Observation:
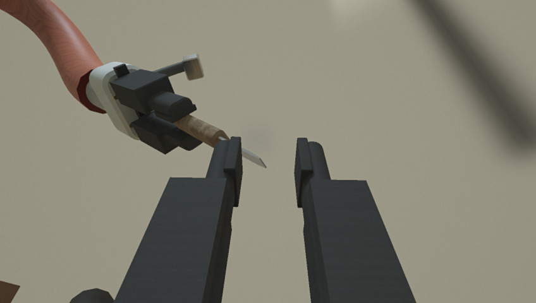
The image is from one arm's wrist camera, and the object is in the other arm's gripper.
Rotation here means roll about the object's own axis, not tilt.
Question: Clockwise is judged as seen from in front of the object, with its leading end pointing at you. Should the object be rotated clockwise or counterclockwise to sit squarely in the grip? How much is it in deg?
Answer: 18.1 degrees clockwise

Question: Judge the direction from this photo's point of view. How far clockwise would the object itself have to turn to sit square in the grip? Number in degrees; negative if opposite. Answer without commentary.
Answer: 18.1
